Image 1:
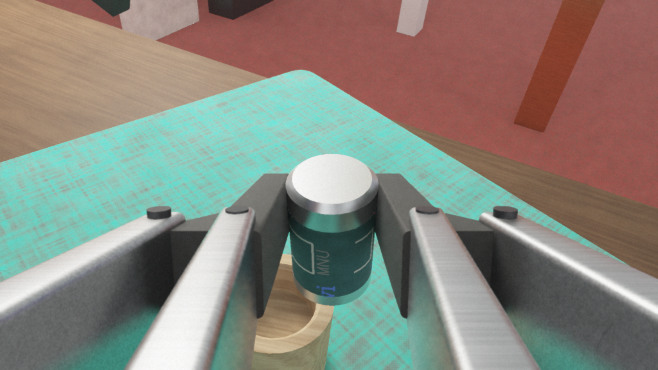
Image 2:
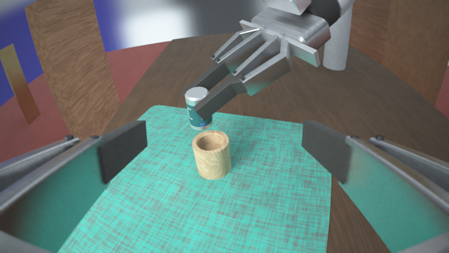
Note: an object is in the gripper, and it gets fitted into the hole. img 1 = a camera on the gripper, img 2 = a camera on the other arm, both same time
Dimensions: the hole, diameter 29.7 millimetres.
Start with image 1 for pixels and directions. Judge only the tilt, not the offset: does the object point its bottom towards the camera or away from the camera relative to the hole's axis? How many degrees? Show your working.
Bottom at x=332, y=276
30 mm back along its center line: x=332, y=213
If it were straight, that would be at x=340, y=214
The difference has a component of 1.0 px away from the camera
At about 2.3 px/mm, that's 1.0 / 2.3 = 0.4 mm
Its rear end leans asin(0.4 / 30) = 1° that way, so its bottom points towards the camera
Answer: Towards, 1°
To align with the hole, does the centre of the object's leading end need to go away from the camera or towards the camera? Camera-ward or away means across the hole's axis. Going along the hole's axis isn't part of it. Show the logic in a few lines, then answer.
Image 1: bottom at x=332, y=276, hole at x=275, y=298
Image 2: bottom at x=201, y=124, hole at x=210, y=141
Let g be the gap along the axis, d the offset away from image 1's camera, and s the offset to the right in image 1
s ≈ 19.3 mm
In image 1 it looks 6.8 mm out along the axis: 0.58 g + 0.81 d - 0.08 s = 6.8
In image 2 it looks 21.3 mm out along the axis: 0.78 g - 0.2 d + 0.59 s = 21.3
Solving: g = 13.0 mm, d = 1.0 mm
Answer: Towards
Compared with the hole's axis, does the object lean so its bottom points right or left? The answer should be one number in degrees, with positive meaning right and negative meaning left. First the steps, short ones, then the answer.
Bottom at x=332, y=276
30 mm back along its center line: x=332, y=213
If it were straight, that would be at x=340, y=214
The difference has a component of 8.5 px left
At about 3.3 px/mm, that's 8.5 / 3.3 = 2.6 mm
Its rear end leans asin(2.6 / 30) = 5° that way, so its bottom points right
Answer: 5
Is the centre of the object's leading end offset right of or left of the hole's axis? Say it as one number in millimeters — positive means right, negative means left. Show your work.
Bottom at x=332, y=276, hole at x=275, y=298
Gap along the axis ≈ 13.0 mm
Pushed straight in, it lands at x=329, y=299
Its miss has a component of 53.5 px right
Scale that way ≈ 2.77 px/mm
Offset = 53.5 / 2.77 = 19.3 mm
Answer: 19.3
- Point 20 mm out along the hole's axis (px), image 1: x=275, y=262
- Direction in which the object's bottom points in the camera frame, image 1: [0.00, 0.77, 0.64]
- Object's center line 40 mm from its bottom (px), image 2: x=197, y=95
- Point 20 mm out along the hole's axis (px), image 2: x=208, y=127
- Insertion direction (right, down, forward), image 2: [0.08, 0.81, 0.58]
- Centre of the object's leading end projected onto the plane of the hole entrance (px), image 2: x=203, y=132
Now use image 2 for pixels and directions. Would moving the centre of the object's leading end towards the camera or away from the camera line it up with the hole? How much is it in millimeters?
Towards, 18.1 mm
